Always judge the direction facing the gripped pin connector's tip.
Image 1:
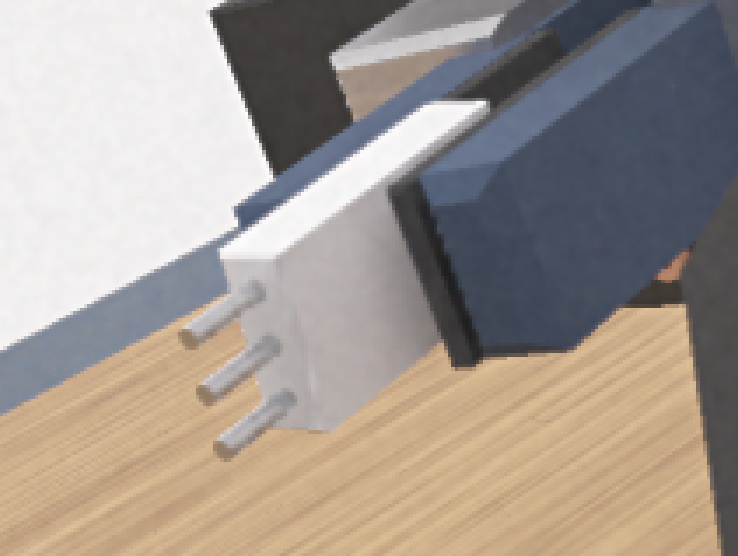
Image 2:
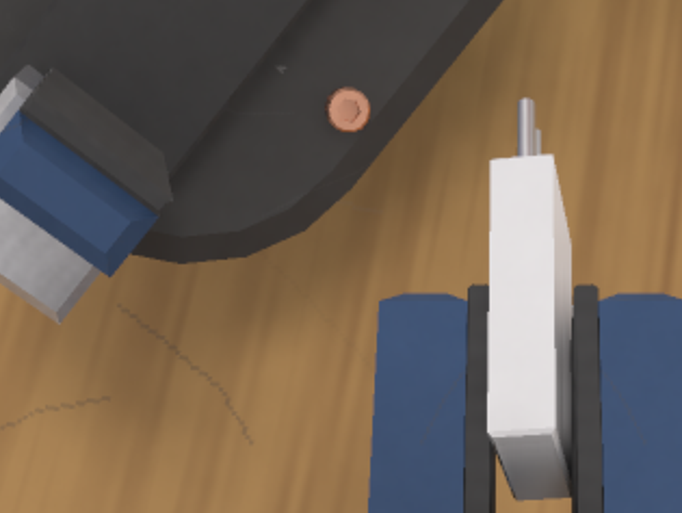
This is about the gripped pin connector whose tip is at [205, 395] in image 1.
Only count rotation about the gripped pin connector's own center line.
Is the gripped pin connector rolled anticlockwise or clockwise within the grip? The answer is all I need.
clockwise

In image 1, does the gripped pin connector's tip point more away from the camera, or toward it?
toward

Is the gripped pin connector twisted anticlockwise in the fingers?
no
